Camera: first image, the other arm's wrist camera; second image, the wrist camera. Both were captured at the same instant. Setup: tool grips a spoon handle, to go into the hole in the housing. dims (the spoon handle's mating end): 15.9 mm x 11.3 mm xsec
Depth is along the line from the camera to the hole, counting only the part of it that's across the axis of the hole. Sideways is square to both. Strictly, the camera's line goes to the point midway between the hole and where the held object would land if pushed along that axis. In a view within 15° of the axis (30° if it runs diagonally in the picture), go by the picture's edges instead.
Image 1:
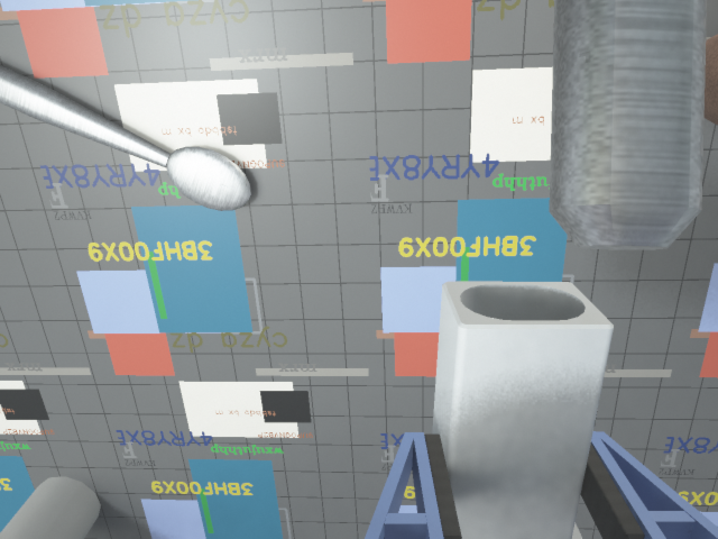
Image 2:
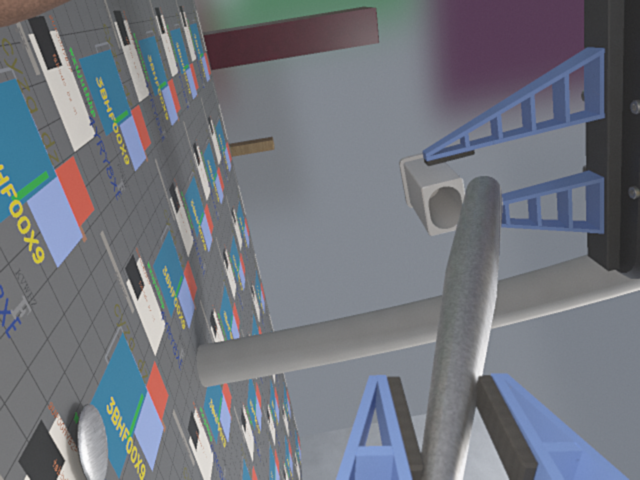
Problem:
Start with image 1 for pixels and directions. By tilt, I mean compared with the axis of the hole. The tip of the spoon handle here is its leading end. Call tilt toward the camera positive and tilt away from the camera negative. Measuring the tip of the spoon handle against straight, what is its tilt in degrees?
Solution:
+20.7°
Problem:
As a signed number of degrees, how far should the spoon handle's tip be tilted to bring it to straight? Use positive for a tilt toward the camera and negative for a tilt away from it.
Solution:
-20.7°
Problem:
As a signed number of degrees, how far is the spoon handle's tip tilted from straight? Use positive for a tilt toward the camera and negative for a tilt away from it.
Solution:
+20.7°
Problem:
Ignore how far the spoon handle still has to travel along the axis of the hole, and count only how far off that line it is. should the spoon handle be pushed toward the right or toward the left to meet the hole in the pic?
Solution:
toward the left
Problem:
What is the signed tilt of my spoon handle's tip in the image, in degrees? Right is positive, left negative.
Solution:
7.0°
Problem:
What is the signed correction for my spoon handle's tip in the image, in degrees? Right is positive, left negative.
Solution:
-7.0°
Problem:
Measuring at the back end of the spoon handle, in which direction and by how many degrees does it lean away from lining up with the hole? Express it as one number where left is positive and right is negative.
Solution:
+7.0°
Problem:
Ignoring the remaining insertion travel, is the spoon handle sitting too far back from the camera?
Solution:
No.
